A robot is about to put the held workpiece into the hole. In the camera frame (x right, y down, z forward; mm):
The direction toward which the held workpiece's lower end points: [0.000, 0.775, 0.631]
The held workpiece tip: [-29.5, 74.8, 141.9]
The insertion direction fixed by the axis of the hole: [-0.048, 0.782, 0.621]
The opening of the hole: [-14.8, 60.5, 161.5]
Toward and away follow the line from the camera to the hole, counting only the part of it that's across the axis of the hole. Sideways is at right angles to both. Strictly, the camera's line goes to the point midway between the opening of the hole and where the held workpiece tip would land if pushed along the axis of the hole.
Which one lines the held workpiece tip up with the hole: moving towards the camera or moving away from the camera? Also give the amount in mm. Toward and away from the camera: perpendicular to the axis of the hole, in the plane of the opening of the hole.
21.0 mm away
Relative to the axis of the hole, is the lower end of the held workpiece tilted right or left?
Right
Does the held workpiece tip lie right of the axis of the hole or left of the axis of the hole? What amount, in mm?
19.1 mm left
